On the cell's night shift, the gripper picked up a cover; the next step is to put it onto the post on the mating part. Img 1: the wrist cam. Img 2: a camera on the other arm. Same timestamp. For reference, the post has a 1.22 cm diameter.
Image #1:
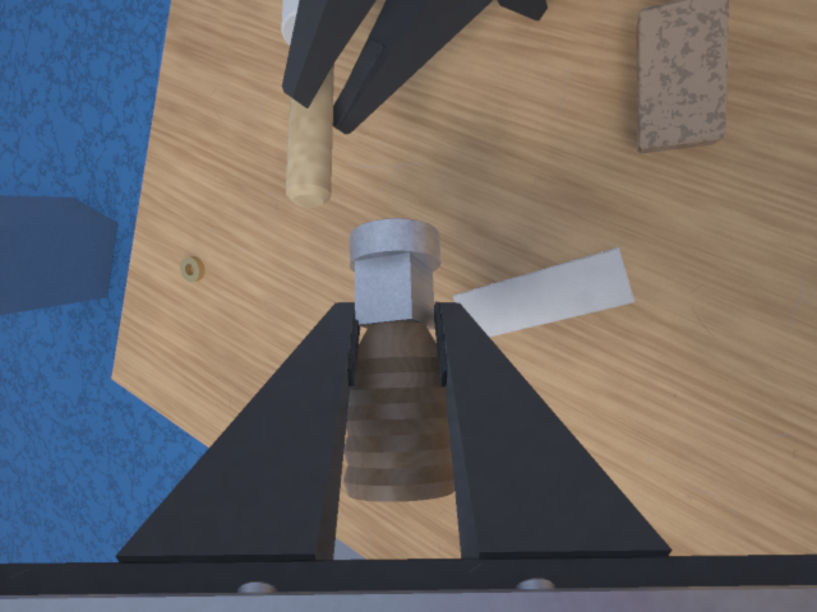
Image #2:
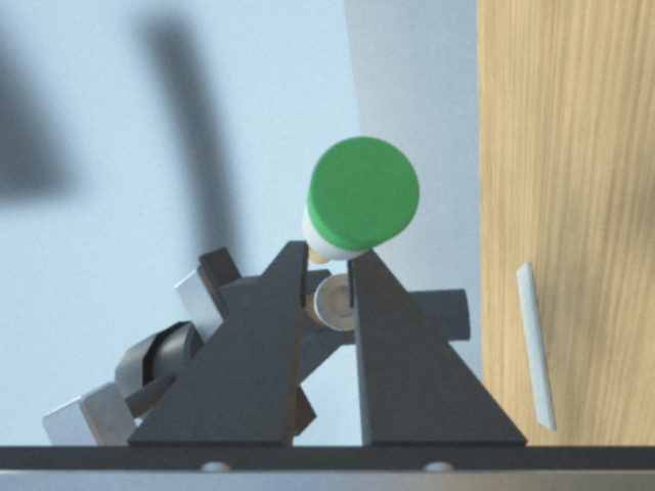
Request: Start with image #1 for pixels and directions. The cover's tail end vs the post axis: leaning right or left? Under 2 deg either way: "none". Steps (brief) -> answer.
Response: Leading end at (394, 235)
50 mm back along its center line: (399, 427)
If it were straight, that would be at (396, 427)
The difference has a component of 3.4 px right
At about 4.06 px/mm, that's 3.4 / 4.06 = 0.8 mm
Its tail end leans asin(0.8 / 50) = 1° that way, so its leading end points left
Answer: none
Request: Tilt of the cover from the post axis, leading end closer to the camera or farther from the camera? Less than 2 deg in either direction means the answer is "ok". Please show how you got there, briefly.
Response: If it were straight, the cover would be seen about 69° from end-on
It's seen about 69° from end-on
Its tail end leans 69 - 69 = 0°
Answer: ok
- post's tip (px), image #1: (308, 201)
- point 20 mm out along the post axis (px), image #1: (305, 271)
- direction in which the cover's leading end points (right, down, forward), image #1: [-0.03, -0.97, 0.22]
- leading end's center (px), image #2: (343, 301)
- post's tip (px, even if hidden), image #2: (319, 249)
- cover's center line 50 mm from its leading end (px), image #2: (330, 301)
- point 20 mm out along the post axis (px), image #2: (315, 255)
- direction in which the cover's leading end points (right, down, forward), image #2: [0.10, -0.15, -0.98]
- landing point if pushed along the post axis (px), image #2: (347, 301)
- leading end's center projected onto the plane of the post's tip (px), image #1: (394, 200)
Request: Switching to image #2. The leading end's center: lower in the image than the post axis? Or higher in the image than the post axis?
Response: lower
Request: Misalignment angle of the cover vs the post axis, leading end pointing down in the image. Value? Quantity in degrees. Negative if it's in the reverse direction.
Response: -1
